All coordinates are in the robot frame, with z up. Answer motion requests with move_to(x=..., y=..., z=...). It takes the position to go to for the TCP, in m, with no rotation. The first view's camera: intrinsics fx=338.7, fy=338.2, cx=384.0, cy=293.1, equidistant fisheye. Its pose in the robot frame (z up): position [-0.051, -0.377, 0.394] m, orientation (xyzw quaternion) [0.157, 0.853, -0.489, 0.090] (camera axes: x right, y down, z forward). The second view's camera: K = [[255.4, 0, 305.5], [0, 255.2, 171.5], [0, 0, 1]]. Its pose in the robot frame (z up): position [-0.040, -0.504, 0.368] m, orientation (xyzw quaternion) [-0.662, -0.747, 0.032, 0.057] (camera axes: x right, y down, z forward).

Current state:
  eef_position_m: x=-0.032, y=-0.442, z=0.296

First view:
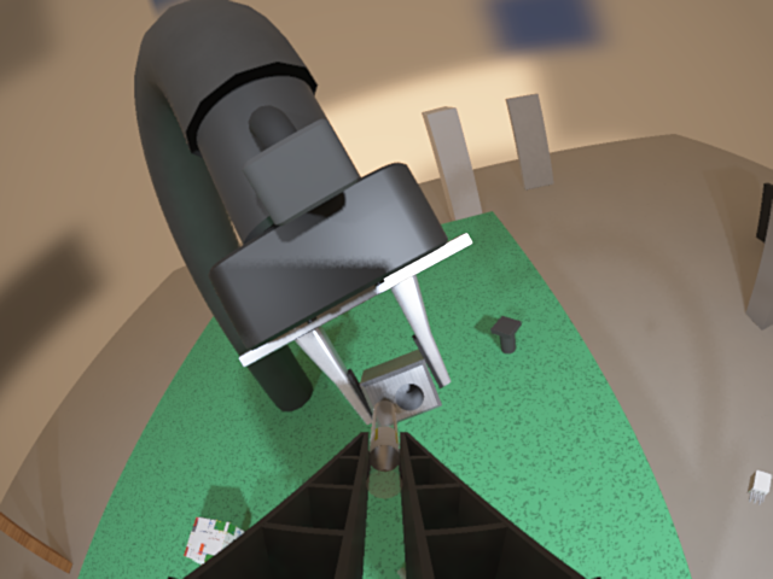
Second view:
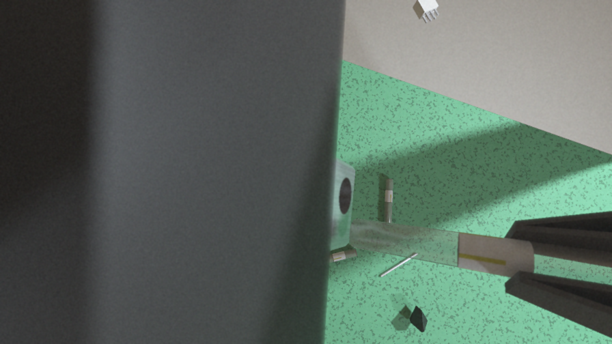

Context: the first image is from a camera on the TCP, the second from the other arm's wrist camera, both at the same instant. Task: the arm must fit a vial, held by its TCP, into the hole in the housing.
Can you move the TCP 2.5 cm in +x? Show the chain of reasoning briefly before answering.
Now at x=-0.032, y=-0.442, z=0.296
Move by x=0.025, y=0.000, z=0.000
x: -0.032 + 0.025 = -0.007
y: -0.442 + 0.000 = -0.442
z: 0.296 + 0.000 = 0.296
Answer: move_to(x=-0.007, y=-0.442, z=0.296)
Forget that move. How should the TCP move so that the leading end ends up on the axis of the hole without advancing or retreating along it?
move_to(x=-0.045, y=-0.442, z=0.296)
